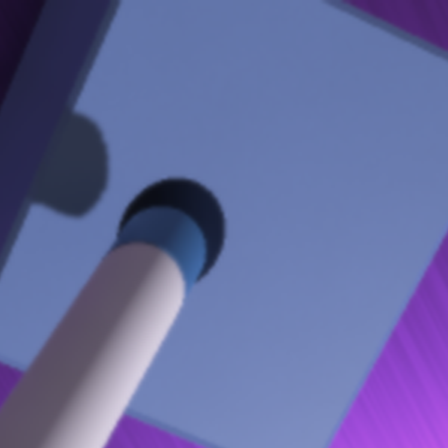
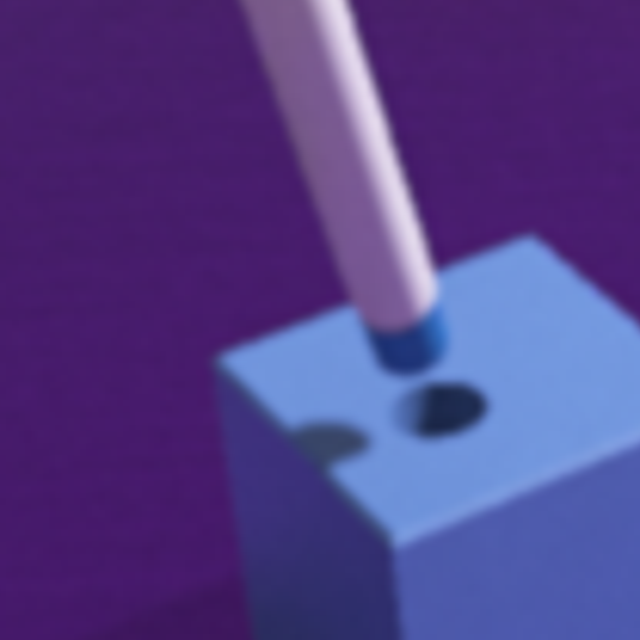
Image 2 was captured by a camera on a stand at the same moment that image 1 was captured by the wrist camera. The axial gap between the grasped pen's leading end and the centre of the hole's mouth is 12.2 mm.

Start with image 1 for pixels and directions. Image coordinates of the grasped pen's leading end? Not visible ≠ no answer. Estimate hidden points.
[162, 249]
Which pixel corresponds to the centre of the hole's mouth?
[171, 235]
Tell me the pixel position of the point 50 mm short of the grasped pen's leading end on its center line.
[53, 426]
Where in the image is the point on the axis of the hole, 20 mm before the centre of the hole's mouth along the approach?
[208, 259]
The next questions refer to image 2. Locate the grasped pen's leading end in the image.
[412, 347]
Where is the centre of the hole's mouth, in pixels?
[438, 409]
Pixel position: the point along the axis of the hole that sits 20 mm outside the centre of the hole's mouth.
[424, 284]
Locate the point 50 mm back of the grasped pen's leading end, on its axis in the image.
[339, 135]
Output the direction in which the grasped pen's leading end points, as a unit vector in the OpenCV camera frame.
[0.02, 0.59, 0.81]
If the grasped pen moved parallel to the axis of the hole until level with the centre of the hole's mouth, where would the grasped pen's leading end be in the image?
[420, 423]
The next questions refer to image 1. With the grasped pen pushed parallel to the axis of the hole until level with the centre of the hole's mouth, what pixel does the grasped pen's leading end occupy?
[141, 235]
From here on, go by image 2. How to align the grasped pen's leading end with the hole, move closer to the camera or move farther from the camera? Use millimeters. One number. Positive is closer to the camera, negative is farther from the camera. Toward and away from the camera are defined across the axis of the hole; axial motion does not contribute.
-2.6
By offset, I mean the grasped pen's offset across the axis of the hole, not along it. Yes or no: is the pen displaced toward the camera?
Yes
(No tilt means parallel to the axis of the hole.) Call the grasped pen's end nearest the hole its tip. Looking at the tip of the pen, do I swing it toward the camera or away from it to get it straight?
Toward
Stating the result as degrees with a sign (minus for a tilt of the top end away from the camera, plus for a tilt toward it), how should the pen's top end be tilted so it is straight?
-24.4°
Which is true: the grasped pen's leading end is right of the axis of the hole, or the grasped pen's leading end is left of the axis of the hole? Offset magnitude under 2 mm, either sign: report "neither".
left
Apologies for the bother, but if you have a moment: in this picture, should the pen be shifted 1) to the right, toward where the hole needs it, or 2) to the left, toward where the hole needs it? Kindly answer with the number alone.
1
